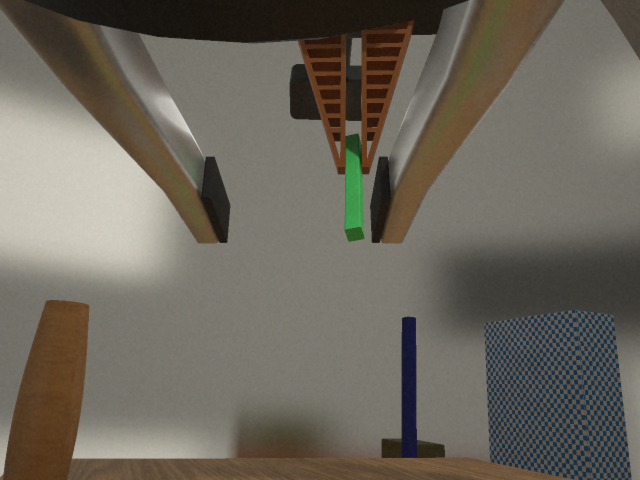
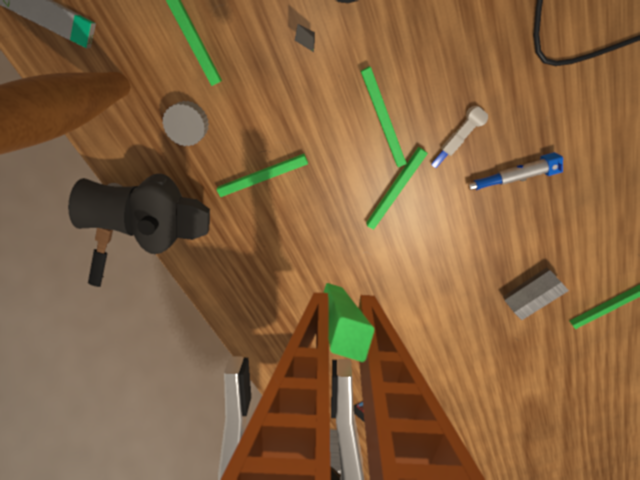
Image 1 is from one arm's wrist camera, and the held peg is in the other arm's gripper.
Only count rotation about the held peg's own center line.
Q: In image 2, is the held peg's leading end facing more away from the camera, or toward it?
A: away

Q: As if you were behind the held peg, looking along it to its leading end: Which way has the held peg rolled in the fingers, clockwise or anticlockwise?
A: clockwise
